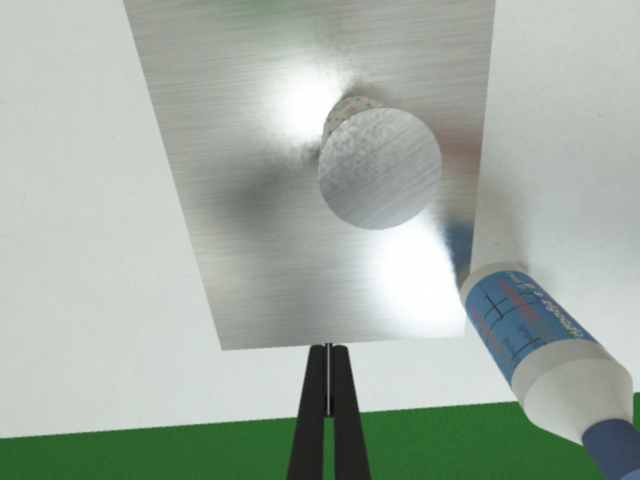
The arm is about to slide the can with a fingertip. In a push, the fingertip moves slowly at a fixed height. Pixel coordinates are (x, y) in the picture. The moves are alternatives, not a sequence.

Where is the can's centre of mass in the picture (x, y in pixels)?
(364, 146)

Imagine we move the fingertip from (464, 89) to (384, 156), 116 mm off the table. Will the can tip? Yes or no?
Yes

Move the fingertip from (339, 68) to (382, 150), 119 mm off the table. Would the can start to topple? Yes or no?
Yes
